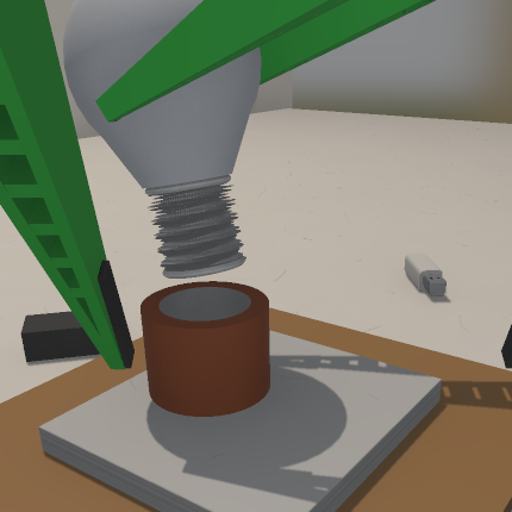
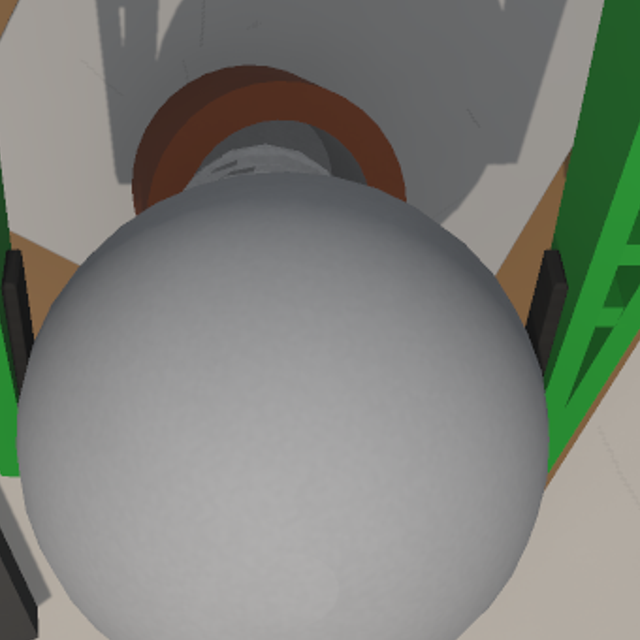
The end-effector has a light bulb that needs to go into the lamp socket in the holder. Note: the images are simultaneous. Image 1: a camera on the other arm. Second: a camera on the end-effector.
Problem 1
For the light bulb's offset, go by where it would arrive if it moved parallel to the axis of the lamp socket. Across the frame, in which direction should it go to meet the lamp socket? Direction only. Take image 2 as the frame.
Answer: right
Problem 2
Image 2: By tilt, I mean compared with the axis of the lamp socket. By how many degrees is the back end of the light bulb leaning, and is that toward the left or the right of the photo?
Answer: 7.5°, toward the left.
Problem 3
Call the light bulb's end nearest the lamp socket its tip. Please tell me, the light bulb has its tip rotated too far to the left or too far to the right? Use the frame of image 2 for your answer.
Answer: Too far to the right.
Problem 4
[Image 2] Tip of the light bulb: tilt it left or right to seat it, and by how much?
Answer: Left by 7.5°
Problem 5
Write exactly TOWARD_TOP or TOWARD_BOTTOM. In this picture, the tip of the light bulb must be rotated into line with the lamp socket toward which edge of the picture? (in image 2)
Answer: TOWARD_BOTTOM
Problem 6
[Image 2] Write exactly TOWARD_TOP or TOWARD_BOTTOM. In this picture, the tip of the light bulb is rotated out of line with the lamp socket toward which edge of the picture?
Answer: TOWARD_TOP
